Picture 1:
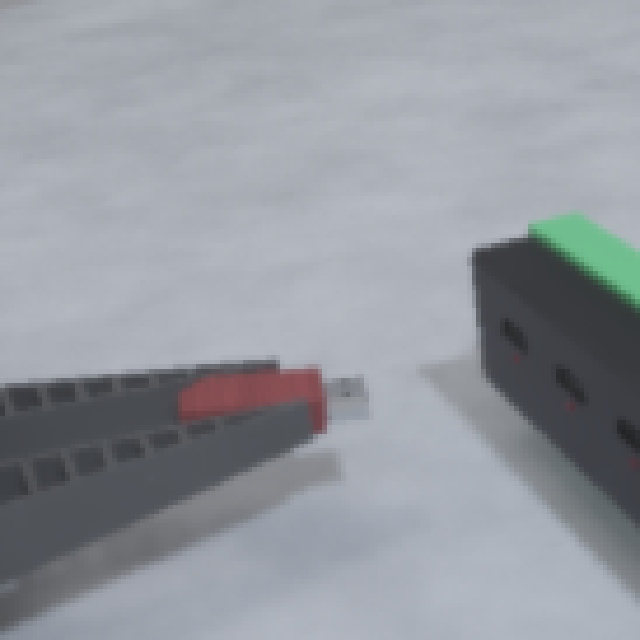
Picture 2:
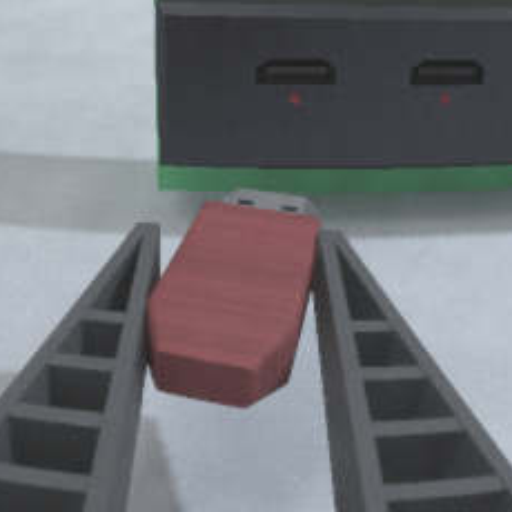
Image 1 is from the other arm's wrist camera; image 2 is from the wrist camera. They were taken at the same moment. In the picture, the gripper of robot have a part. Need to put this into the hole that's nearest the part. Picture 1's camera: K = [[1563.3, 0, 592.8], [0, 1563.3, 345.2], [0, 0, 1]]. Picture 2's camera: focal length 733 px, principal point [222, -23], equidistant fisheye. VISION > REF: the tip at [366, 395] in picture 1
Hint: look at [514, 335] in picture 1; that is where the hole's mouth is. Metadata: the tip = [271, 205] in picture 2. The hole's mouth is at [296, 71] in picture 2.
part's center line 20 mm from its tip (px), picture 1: [271, 404]
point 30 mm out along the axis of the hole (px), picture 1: [383, 369]
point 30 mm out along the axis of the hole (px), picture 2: [311, 151]
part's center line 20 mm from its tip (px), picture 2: [242, 281]
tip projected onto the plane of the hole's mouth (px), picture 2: [265, 108]
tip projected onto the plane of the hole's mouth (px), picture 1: [508, 358]
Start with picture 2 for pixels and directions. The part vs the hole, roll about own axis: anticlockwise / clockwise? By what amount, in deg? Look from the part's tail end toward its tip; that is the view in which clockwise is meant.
1 degree clockwise
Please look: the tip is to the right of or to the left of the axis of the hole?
left
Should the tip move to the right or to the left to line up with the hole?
right
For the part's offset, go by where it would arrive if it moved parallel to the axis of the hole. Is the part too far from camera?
Yes
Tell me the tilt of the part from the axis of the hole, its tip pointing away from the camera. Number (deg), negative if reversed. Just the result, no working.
6
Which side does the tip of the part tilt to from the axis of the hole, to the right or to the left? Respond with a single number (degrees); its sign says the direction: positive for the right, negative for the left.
11
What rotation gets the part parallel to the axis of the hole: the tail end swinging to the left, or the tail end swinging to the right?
right
